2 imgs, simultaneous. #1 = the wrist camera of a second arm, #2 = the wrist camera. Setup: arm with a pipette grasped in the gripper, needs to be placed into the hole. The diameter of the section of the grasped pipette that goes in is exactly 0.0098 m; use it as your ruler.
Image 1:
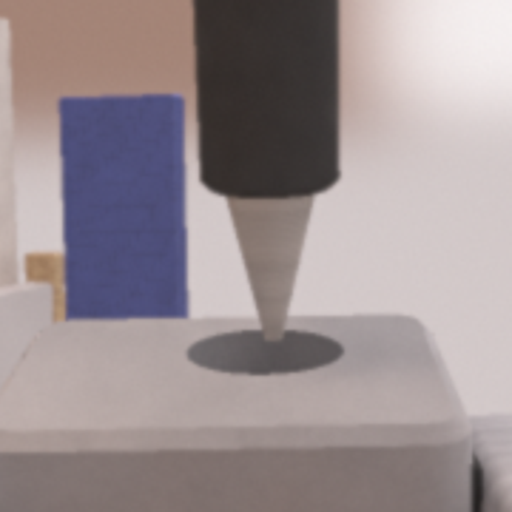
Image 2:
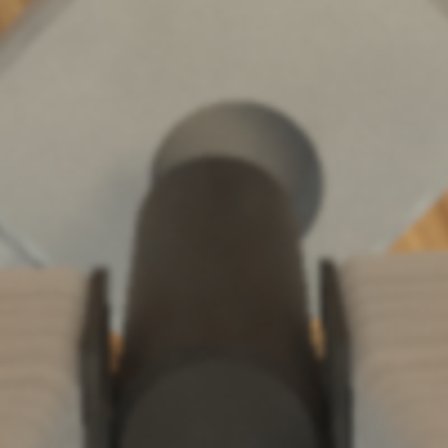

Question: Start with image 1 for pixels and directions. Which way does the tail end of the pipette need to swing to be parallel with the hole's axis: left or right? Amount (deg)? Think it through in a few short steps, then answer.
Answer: Tip at [273, 338]
30 mm back along its center line: [267, 55]
If it were straight, that would be at [267, 55]
The difference has a component of 0.7 px left
At about 9.83 px/mm, that's 0.7 / 9.83 = 0.1 mm
Its tail end leans asin(0.1 / 30) = 0° that way
So: 0 deg

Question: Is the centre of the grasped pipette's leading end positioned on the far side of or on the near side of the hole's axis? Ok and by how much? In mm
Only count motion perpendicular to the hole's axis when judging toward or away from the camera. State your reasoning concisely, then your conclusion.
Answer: Image 1: tip at [273, 338], hole at [264, 350]
Image 2: tip at [216, 185], hole at [236, 185]
Let g be the gap along the axis, d the offset away from image 1's camera, and s the offset to the right in image 1
s ≈ 1.0 mm
In image 1 it looks 1.4 mm out along the axis: 0.96 g + 0.29 d = 1.4
In image 2 it looks -1.9 mm across the axis (right is positive): 0.68 d - 0.73 s = -1.9
Solving: g = 2.0 mm, d = -1.7 mm
So: Near side, 1.7 mm

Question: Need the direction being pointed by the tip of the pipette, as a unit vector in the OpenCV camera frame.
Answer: [0.03, 0.96, 0.27]

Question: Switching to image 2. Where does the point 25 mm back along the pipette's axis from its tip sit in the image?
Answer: [217, 259]

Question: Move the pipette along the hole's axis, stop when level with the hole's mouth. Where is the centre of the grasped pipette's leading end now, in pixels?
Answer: [216, 180]

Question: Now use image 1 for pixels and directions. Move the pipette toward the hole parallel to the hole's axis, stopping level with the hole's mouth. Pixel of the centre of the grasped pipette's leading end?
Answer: [273, 355]

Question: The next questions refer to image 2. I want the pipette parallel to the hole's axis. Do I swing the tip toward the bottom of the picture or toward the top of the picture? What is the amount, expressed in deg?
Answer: 0 deg
